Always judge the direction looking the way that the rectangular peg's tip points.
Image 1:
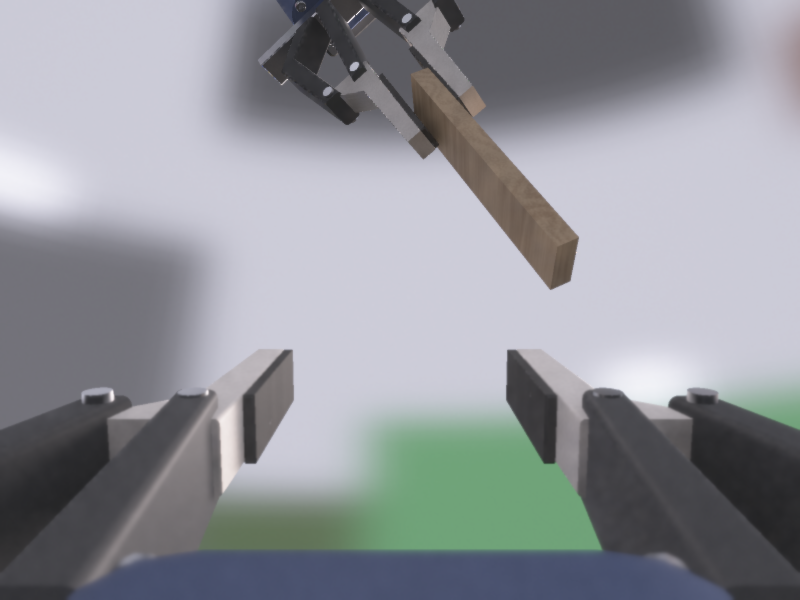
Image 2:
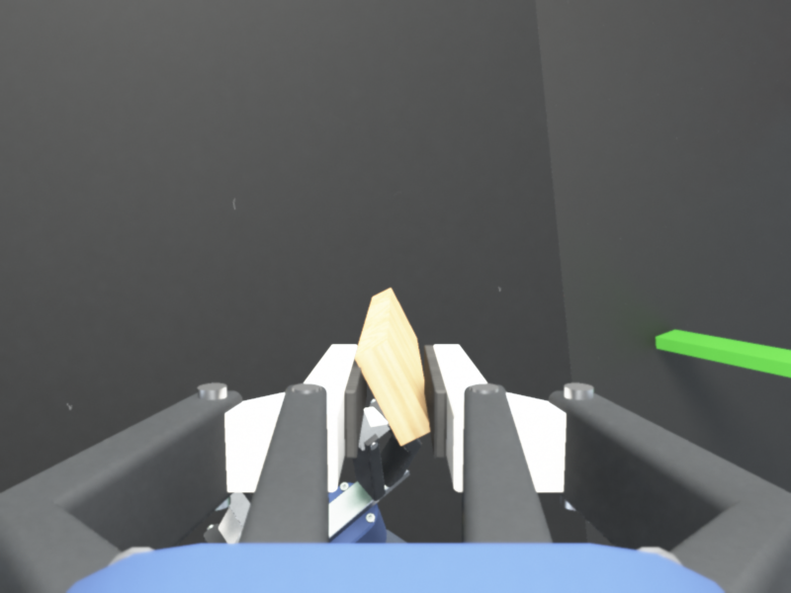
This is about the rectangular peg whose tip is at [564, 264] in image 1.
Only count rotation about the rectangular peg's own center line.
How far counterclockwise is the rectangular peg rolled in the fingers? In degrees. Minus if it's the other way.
+27

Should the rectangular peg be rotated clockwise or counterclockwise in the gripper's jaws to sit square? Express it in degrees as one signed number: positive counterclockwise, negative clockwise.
-27

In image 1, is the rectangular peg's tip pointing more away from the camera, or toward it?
toward
